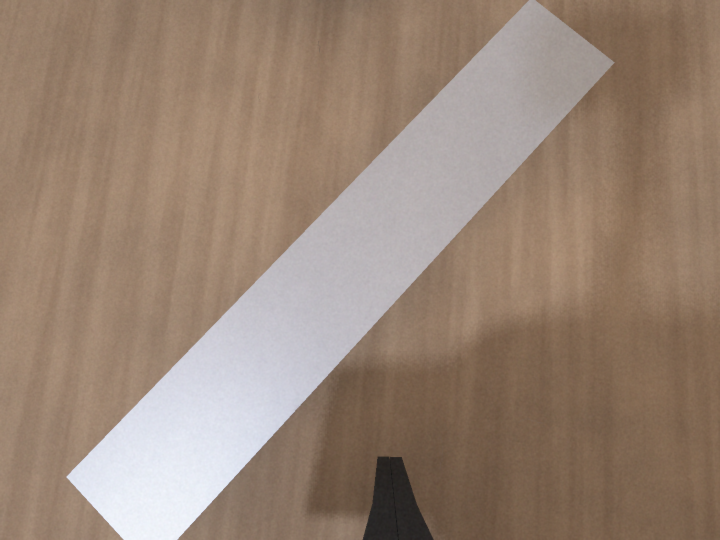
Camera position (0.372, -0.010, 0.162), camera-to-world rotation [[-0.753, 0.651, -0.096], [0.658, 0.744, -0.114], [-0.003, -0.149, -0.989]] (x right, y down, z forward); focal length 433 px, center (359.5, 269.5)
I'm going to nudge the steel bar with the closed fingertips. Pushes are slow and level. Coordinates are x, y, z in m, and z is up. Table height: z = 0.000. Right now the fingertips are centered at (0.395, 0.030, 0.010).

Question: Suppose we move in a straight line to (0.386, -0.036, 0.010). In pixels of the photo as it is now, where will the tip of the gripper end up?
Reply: (282, 307)

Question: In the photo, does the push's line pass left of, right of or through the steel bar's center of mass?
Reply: Left of it

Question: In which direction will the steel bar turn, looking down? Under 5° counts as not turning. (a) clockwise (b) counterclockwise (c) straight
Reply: a
